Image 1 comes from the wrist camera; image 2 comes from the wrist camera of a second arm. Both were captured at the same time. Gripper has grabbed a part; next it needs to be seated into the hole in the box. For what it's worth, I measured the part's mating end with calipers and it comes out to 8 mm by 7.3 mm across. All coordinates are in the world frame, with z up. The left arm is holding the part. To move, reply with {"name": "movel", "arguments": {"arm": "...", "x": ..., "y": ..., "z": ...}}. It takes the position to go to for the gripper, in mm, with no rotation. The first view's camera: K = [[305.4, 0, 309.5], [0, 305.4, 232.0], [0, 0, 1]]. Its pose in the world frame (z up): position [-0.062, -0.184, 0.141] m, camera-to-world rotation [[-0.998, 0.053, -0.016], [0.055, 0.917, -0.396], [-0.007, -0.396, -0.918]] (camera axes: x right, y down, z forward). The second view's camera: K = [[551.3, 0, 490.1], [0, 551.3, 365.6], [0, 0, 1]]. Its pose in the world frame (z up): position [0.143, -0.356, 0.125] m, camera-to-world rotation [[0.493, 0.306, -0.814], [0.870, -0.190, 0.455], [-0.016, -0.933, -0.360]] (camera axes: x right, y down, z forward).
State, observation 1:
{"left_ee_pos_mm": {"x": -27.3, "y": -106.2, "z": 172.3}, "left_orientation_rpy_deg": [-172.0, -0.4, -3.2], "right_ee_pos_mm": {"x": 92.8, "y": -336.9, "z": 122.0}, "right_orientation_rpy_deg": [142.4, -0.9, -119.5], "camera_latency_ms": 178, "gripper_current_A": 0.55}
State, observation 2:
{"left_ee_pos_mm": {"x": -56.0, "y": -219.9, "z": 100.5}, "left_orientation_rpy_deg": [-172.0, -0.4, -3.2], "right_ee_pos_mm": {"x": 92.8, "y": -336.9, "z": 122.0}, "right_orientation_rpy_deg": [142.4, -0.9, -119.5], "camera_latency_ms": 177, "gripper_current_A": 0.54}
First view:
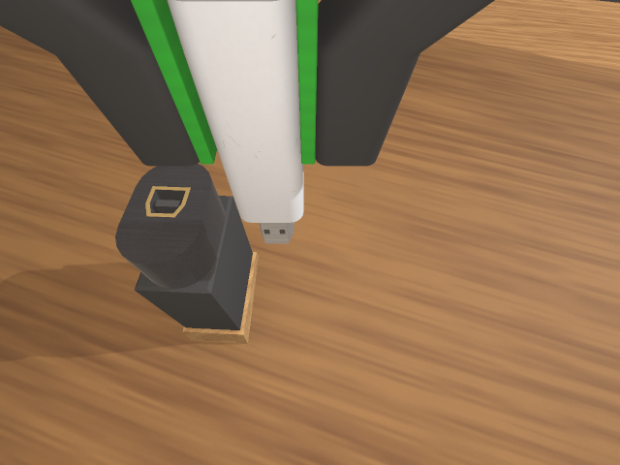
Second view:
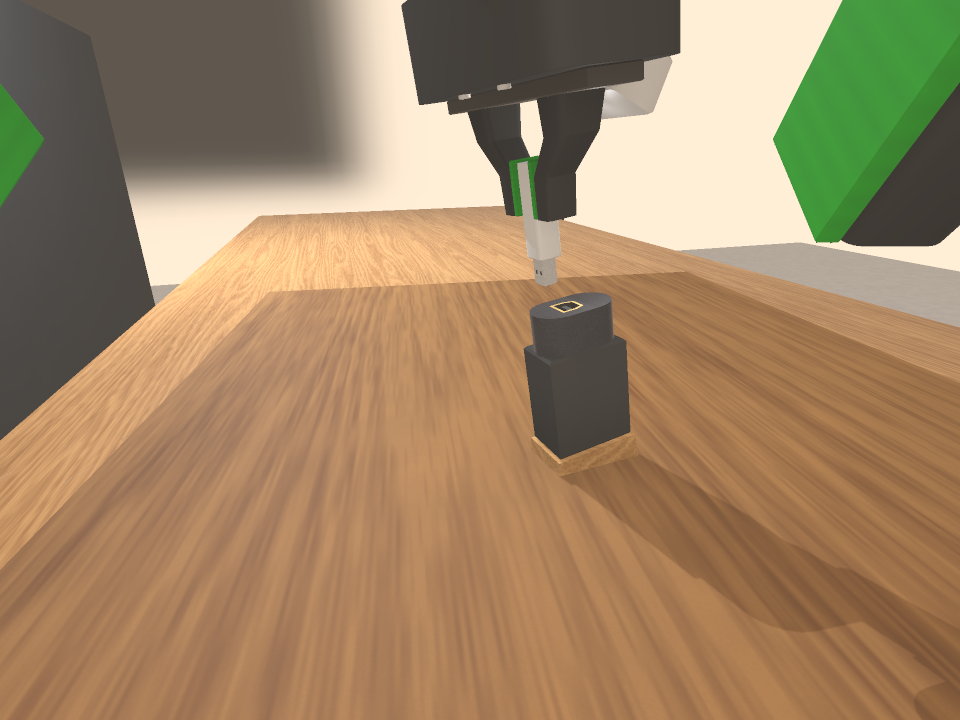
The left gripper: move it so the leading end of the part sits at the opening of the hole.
{"name": "movel", "arguments": {"arm": "left", "x": -25.8, "y": -231.4, "z": 98.3}}
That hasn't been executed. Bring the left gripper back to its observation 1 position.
{"name": "movel", "arguments": {"arm": "left", "x": -27.3, "y": -106.2, "z": 172.3}}
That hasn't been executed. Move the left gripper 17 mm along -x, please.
{"name": "movel", "arguments": {"arm": "left", "x": -73.0, "y": -219.9, "z": 100.5}}
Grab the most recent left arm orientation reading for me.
[-172.0, -0.4, -3.2]
